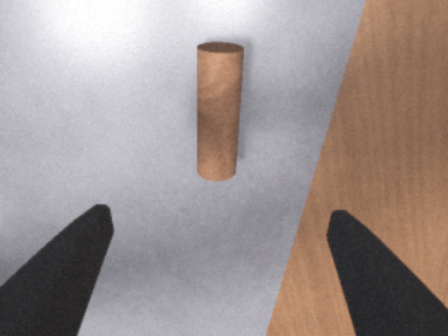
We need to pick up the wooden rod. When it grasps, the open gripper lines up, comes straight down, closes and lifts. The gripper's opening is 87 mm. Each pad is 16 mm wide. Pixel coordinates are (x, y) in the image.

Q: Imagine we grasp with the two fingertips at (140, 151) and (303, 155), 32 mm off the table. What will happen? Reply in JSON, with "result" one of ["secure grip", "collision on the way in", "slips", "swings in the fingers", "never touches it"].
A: {"result": "never touches it"}
